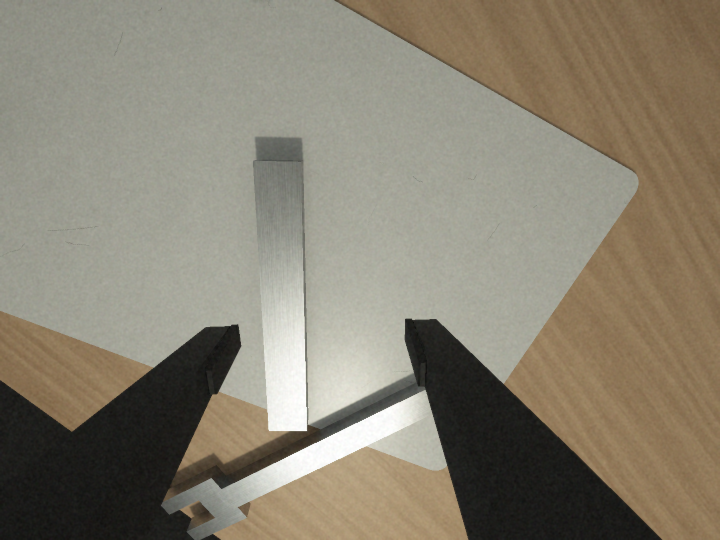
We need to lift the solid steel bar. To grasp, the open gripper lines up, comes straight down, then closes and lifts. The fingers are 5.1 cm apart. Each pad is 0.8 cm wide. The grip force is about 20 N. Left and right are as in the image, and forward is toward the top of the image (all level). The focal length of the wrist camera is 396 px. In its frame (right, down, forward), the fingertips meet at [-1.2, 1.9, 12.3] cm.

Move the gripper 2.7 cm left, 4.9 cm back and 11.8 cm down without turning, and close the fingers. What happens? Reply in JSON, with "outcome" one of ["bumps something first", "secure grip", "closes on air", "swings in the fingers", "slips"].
{"outcome": "secure grip"}
